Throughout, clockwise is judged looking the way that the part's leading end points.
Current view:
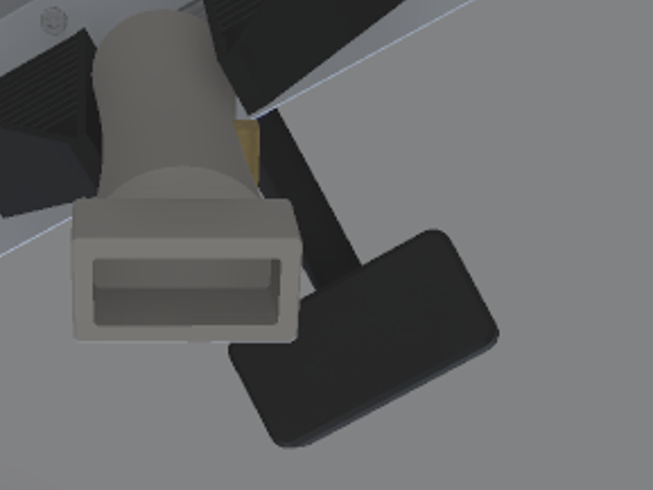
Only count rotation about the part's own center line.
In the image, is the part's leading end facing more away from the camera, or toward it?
Toward

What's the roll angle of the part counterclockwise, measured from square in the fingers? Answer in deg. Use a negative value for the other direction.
+30
